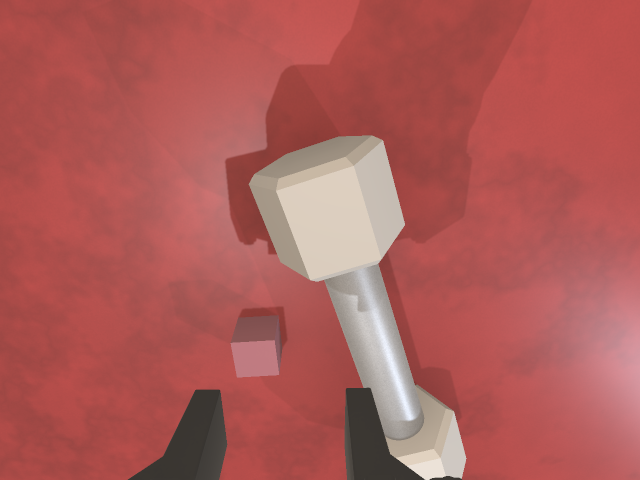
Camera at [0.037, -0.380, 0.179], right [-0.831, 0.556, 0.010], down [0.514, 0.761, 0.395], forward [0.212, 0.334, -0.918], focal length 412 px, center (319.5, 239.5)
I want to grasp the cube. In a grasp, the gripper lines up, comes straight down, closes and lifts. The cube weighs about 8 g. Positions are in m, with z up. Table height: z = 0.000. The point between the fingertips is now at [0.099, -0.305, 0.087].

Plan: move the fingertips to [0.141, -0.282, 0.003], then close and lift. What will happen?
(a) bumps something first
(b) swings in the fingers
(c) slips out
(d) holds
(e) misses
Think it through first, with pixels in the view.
Open fingertips: [221, 352] and [290, 351]
Their height above the table: 0.003 m
Way in: clear.
The fingers overlap it by 0.018 m from their tips.
Width at the pads: 0.020 m
Once gripped, the pads press on it head-on.
Weight: about 8 g
Center of mass: [258, 345], 0.007 m horizontally from the middle of where it's gripped
The pads can hold that.
Answer: d

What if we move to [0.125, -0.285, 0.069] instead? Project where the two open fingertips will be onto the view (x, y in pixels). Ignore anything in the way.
[213, 442] and [311, 441]

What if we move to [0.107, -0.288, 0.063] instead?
[249, 404] and [347, 403]

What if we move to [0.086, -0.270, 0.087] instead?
[323, 469] and [435, 467]
